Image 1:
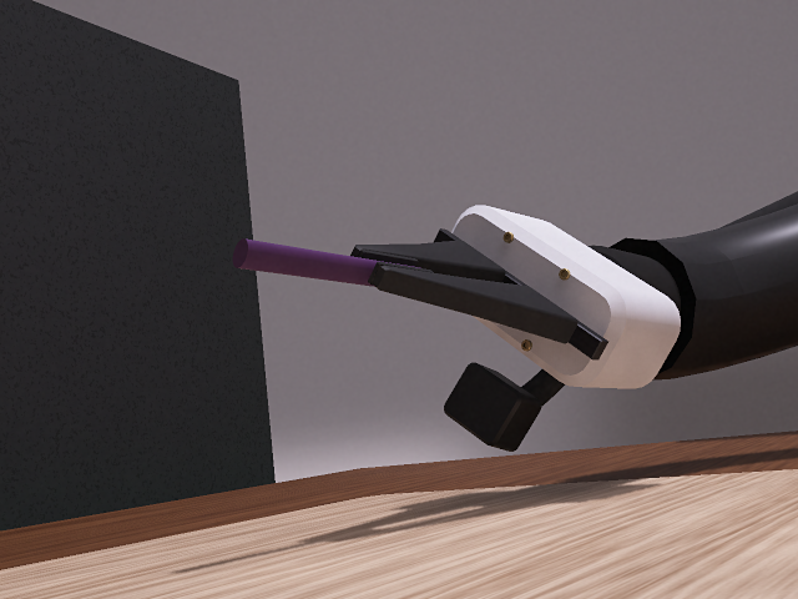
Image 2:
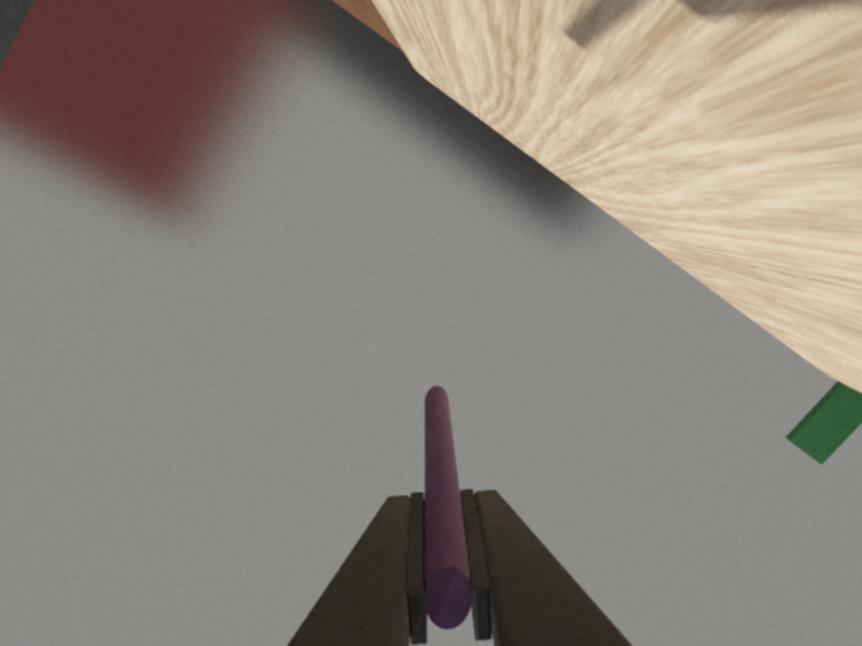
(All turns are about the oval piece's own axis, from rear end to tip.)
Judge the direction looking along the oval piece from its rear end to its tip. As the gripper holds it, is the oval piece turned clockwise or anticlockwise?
clockwise
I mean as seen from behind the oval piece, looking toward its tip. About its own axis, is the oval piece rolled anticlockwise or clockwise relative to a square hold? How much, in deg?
clockwise, 6.2°
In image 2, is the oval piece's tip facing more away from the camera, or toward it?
away
